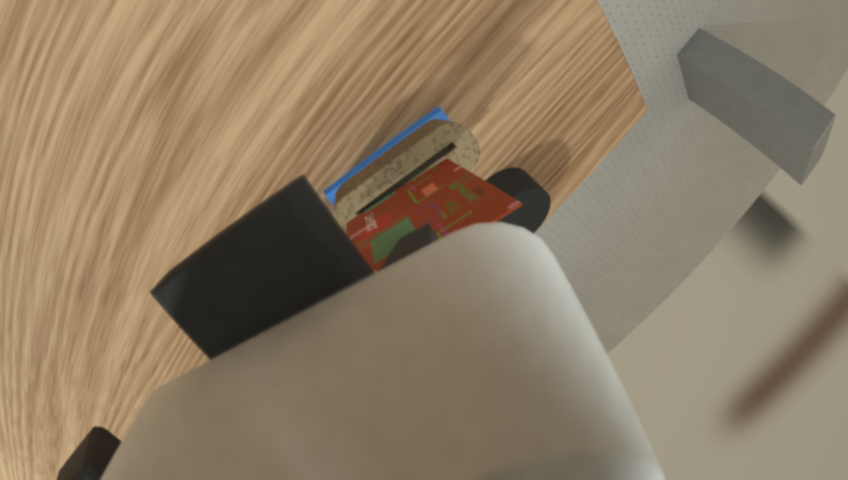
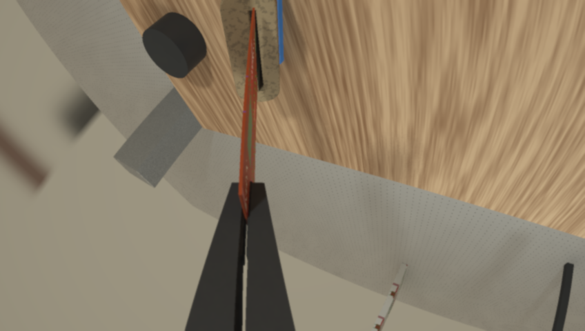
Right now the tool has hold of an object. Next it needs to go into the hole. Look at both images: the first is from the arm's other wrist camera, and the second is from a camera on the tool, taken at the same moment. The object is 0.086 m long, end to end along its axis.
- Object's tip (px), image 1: [396, 190]
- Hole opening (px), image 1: [406, 179]
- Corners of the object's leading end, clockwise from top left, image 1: [349, 221], [444, 159], [445, 161], [350, 222]
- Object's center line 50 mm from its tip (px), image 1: [413, 221]
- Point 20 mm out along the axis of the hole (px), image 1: [412, 188]
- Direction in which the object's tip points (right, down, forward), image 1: [-0.18, -0.32, 0.93]
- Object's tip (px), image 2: [255, 53]
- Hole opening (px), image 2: [257, 56]
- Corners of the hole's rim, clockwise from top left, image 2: [248, 11], [255, 10], [264, 91], [258, 92]
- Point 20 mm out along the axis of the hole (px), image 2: [255, 82]
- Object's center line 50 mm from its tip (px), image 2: [250, 136]
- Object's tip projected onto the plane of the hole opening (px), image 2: [255, 46]
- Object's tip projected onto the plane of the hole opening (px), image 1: [395, 188]
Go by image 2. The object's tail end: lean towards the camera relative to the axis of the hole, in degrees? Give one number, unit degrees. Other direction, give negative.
0.0
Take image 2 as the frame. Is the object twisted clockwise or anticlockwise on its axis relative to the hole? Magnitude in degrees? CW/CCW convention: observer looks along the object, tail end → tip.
Clockwise, 3.6 deg
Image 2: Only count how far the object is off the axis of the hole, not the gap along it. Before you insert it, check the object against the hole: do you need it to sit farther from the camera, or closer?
Farther
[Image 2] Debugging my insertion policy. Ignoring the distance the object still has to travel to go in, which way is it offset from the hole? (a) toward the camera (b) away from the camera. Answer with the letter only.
a
